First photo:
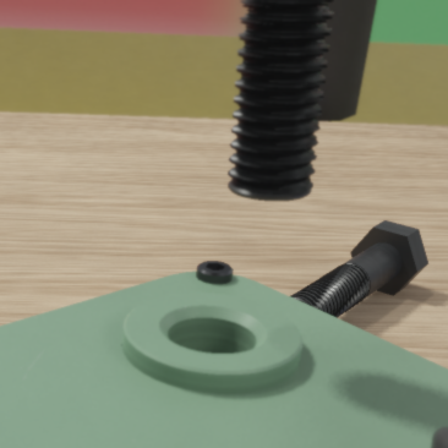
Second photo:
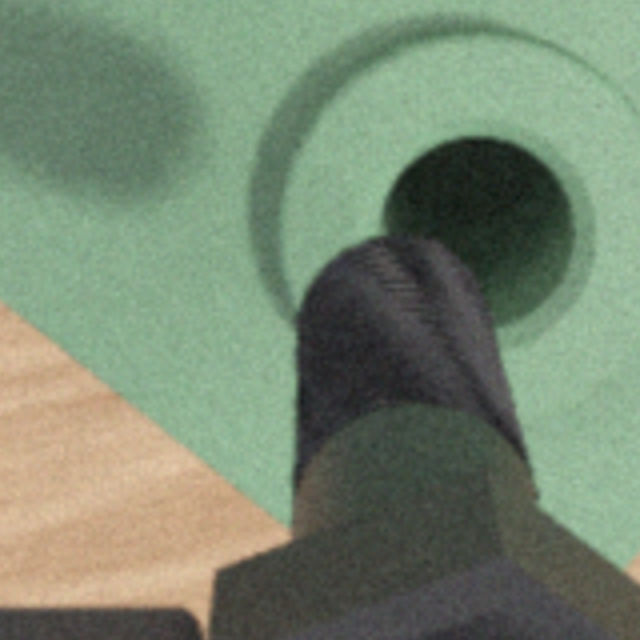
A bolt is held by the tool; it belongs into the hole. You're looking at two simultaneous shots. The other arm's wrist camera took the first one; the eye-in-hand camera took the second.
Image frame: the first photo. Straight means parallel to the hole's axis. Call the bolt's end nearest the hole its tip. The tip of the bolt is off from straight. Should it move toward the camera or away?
away
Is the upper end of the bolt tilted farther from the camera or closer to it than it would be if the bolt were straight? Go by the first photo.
farther
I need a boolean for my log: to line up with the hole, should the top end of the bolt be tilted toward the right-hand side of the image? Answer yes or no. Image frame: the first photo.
yes
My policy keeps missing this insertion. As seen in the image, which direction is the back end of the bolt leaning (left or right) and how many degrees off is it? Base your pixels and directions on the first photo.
Left, 2 degrees
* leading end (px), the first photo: (269, 190)
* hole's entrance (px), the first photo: (212, 328)
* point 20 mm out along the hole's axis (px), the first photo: (227, 198)
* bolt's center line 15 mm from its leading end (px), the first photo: (280, 74)
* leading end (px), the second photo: (393, 328)
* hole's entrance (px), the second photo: (477, 239)
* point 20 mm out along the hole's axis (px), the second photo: (485, 309)
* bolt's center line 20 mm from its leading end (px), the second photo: (406, 437)
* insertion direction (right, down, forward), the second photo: [-0.01, -0.37, 0.93]
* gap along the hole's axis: 21.5 mm
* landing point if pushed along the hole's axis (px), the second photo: (396, 250)
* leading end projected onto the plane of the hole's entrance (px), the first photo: (249, 330)
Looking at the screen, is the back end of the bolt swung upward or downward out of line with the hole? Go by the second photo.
downward
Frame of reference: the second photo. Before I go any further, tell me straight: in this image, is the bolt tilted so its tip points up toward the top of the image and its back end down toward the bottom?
Yes
